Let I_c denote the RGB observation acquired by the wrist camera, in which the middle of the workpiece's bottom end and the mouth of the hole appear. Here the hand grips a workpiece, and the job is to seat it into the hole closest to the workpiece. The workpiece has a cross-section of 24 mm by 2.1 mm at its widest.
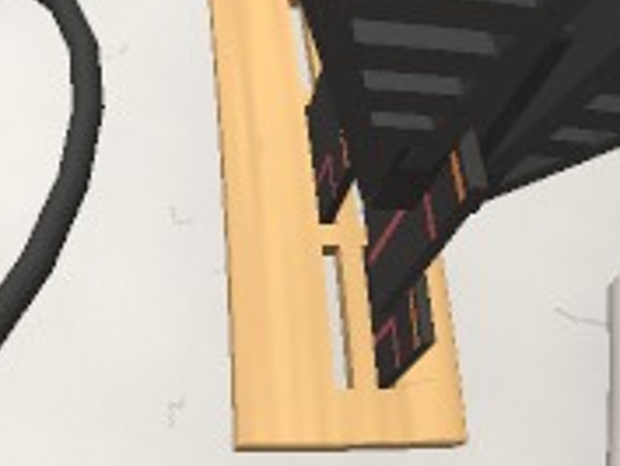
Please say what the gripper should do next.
Move the workpiece 1.0 mm right and 2.3 mm down in the image. Then slide it straight in.
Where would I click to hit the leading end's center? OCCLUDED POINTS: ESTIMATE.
[372, 232]
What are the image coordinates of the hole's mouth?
[338, 314]
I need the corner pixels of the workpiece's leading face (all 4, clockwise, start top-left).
[354, 157], [368, 158], [390, 314], [375, 313]
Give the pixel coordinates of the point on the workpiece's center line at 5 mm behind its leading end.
[383, 214]
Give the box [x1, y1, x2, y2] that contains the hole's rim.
[321, 244, 354, 388]
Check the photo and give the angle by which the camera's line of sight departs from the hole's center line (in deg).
27°
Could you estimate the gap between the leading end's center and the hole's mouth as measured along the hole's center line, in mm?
23.8 mm
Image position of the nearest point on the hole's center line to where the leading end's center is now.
[382, 247]
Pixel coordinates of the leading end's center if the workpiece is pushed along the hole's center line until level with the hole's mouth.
[330, 301]
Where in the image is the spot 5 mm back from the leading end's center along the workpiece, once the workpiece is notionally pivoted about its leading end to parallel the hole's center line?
[383, 214]
